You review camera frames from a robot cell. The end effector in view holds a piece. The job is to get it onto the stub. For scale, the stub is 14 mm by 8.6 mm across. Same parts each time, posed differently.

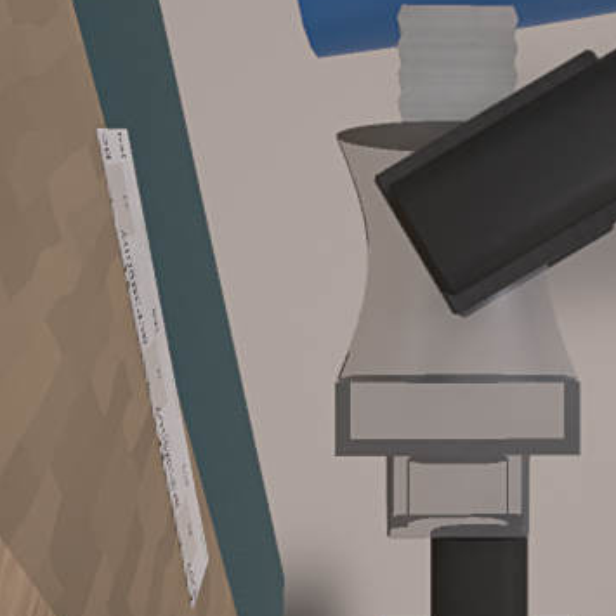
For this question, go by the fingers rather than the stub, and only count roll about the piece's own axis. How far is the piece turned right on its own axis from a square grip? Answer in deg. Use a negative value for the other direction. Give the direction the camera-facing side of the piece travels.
2
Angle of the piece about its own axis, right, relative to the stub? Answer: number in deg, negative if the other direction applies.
2
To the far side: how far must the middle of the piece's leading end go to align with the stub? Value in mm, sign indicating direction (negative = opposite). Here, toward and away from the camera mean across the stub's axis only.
0
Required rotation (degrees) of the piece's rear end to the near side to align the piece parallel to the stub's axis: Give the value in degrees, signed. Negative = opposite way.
0
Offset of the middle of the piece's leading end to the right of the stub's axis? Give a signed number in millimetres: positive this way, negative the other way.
-3

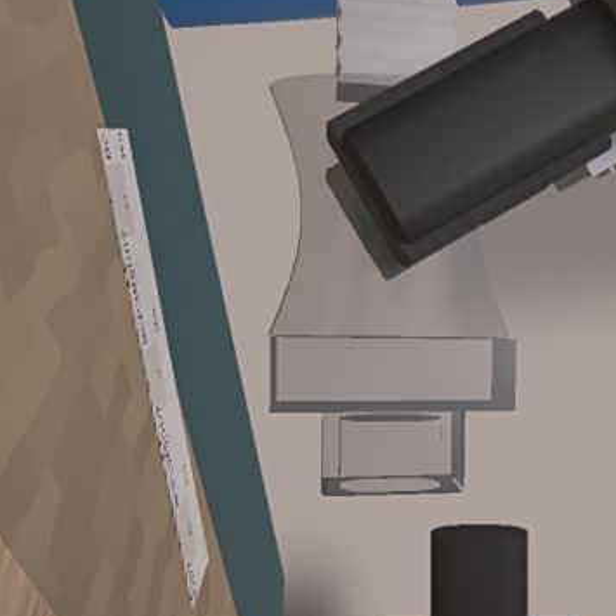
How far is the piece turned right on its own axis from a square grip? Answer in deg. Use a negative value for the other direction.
0
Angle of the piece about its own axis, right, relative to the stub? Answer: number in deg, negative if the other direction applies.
11
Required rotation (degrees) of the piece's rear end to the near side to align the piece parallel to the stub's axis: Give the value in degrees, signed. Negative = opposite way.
0
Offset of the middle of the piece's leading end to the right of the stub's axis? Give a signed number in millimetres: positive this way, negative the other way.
-13

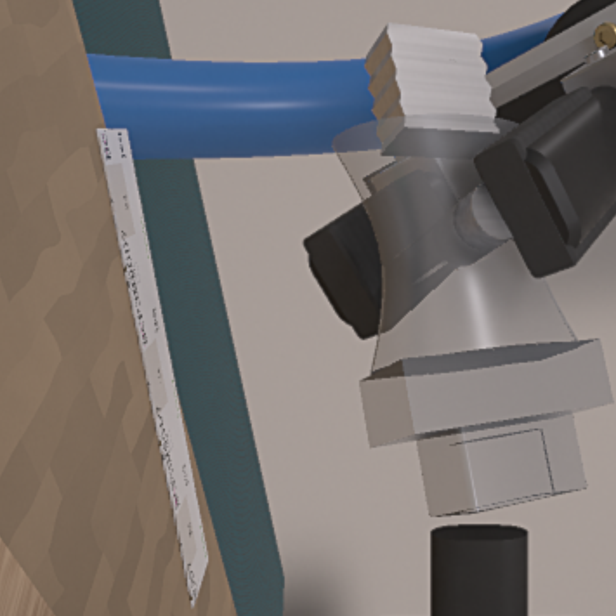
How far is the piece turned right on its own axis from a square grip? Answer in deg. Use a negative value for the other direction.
-23
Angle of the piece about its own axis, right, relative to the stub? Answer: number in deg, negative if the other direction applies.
30
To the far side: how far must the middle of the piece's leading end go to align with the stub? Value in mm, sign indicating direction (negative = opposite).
0
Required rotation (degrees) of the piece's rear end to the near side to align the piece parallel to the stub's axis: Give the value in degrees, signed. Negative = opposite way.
10
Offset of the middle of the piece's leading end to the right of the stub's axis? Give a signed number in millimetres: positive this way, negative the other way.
4

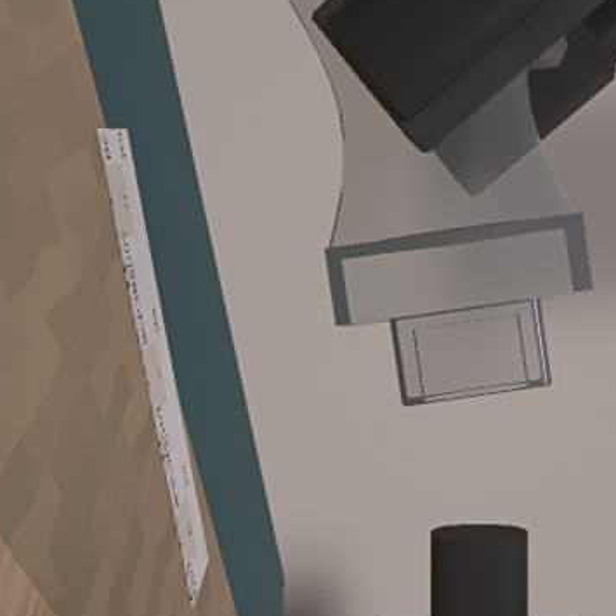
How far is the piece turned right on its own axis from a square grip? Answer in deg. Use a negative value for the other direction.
11
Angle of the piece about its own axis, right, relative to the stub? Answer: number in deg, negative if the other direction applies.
2
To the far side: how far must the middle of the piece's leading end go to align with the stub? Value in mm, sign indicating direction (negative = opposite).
6
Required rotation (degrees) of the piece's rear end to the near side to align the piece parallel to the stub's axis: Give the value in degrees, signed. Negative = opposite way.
0
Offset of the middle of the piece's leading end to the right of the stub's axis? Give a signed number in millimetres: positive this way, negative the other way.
0

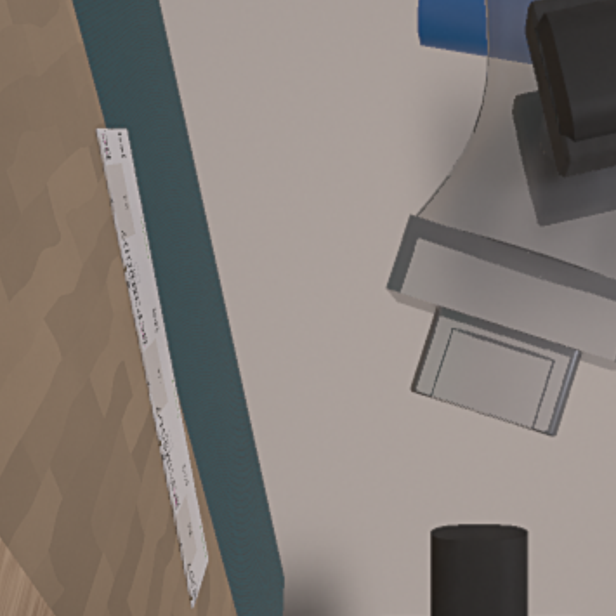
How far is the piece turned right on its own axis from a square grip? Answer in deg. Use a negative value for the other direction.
0
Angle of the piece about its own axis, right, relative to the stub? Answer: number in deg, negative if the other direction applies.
0
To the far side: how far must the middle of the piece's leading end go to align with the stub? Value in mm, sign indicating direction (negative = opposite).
7
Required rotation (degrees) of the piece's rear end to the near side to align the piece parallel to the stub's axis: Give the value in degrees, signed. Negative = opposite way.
5
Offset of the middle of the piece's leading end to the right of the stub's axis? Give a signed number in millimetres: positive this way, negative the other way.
0

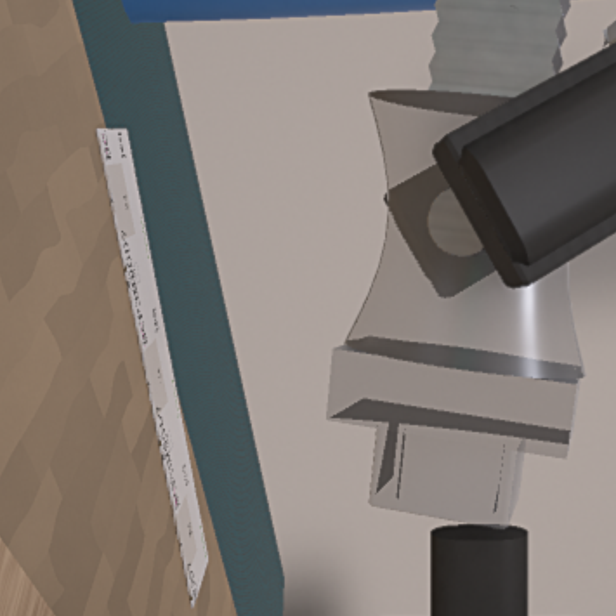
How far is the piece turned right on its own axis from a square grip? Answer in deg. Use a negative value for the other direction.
-25
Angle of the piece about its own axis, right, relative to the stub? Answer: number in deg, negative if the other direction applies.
-10
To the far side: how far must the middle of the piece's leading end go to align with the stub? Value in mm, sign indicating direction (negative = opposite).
0
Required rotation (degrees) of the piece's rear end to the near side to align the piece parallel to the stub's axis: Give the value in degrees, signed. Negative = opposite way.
-7
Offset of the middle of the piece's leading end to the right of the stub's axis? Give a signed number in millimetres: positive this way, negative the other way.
-5

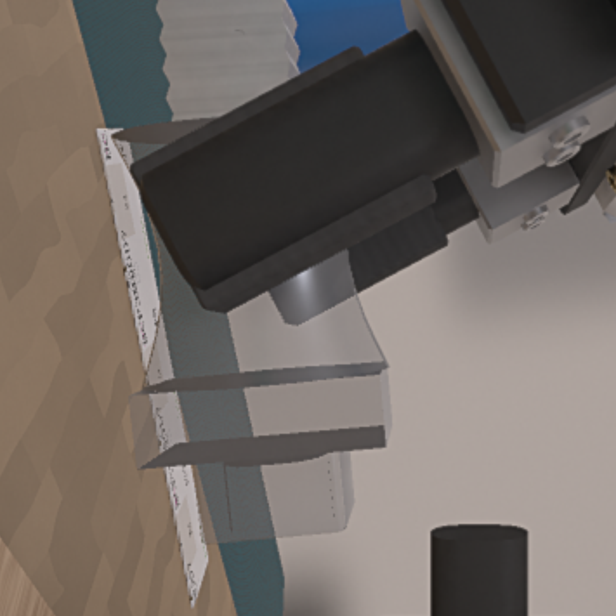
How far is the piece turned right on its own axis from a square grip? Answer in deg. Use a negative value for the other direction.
3
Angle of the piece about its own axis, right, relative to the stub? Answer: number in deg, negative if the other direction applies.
3
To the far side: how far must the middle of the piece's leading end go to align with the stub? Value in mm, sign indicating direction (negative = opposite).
-4
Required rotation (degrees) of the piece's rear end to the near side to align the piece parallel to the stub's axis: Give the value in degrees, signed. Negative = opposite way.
-4
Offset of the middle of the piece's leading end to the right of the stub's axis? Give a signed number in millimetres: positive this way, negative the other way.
-28

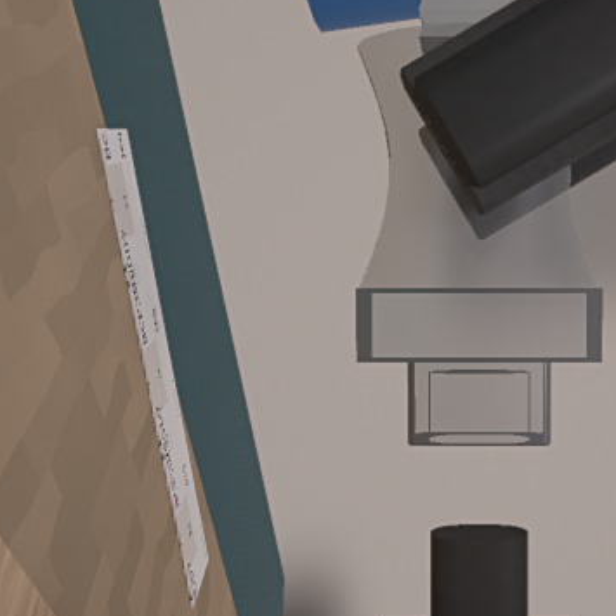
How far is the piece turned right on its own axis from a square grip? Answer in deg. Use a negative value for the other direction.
0
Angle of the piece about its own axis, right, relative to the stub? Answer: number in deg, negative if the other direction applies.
0
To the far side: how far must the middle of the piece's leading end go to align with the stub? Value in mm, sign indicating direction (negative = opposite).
0
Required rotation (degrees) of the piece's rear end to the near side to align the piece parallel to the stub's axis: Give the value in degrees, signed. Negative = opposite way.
0
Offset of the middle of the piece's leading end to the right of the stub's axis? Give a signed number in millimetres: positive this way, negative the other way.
0
